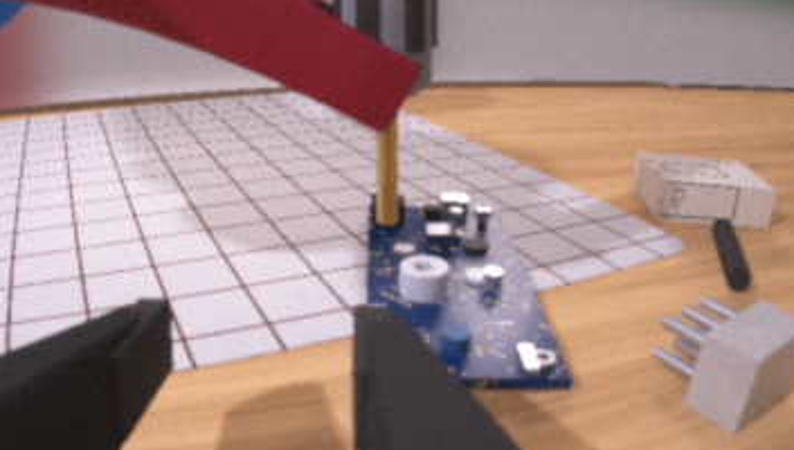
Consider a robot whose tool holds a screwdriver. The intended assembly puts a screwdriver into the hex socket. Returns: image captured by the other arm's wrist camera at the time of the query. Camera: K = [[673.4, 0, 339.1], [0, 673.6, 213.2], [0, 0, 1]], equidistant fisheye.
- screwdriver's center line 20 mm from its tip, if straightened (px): (391, 138)
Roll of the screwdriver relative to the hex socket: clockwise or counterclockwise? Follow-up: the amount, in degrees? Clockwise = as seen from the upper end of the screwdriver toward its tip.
Hard to tell from this view: probably between 8° clockwise and 42° counterclockwise. A closer look or another angle would help.
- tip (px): (387, 222)
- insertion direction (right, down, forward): [-0.02, 0.93, 0.36]
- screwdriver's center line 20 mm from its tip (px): (387, 138)
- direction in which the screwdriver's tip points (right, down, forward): [0.03, 0.93, 0.36]
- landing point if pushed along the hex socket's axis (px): (385, 265)
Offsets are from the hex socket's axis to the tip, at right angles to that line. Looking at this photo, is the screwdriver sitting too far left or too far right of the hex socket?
It's sitting too far left.
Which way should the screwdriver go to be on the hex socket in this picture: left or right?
right
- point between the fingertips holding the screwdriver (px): (400, 90)
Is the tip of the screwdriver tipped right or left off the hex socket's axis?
right
